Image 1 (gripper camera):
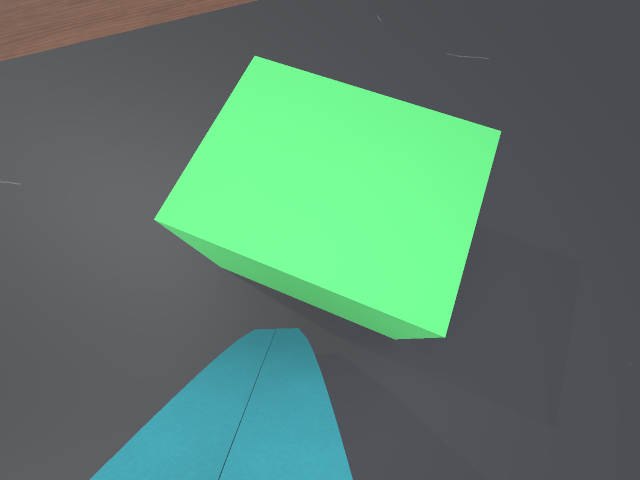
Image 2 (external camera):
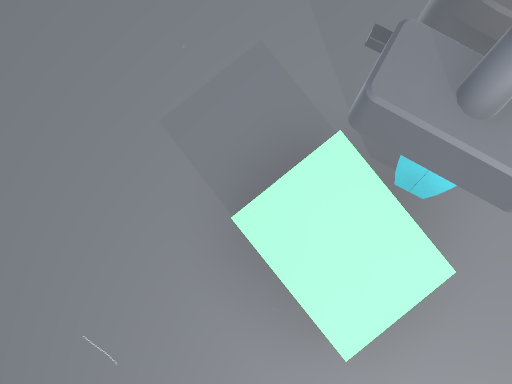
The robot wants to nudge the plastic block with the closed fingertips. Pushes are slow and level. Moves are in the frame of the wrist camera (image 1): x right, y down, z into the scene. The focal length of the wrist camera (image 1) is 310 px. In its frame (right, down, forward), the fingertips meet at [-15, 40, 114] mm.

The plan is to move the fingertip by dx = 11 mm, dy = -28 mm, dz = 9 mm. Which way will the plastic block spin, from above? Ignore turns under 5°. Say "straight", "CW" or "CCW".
straight

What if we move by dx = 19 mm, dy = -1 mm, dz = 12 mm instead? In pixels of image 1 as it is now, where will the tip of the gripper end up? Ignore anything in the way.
[329, 337]

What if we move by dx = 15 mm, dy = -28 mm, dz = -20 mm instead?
[319, 279]
